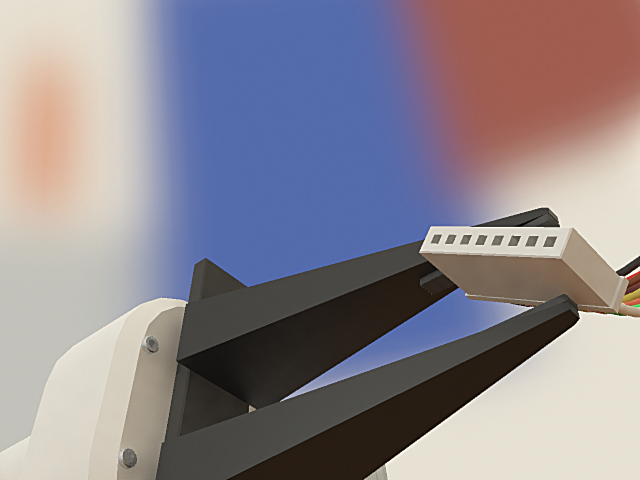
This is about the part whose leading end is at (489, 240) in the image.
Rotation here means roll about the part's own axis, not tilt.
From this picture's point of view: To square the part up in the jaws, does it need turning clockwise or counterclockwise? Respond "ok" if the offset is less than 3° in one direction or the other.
Counterclockwise

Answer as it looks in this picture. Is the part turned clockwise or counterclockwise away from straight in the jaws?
Clockwise

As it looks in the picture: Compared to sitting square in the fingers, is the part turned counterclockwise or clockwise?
Clockwise
